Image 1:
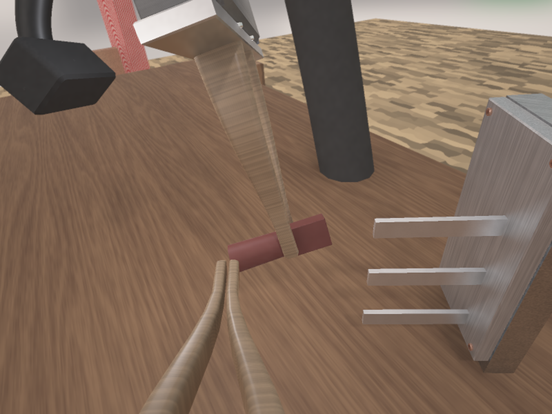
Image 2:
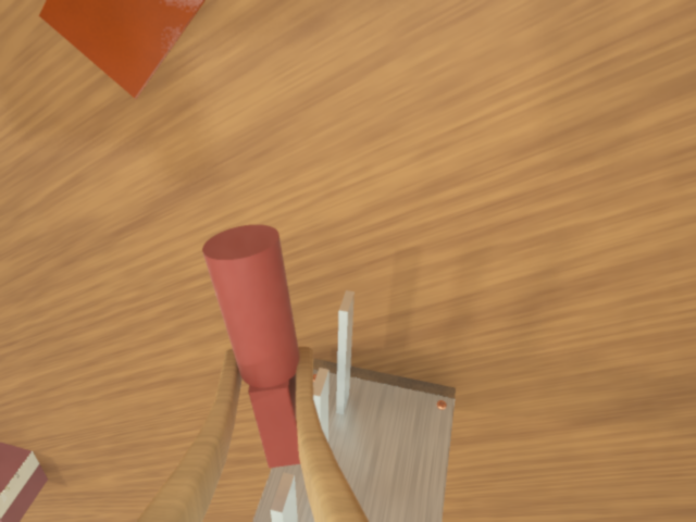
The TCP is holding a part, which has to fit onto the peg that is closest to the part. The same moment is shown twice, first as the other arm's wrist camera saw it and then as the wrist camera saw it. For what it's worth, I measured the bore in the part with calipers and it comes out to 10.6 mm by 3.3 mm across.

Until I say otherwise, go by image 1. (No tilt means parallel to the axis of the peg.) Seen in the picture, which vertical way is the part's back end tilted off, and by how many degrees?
Down, 17°
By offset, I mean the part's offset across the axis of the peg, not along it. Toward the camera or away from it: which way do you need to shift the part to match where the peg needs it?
Toward
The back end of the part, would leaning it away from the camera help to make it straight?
Yes
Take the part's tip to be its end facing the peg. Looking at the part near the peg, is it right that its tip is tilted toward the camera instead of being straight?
No
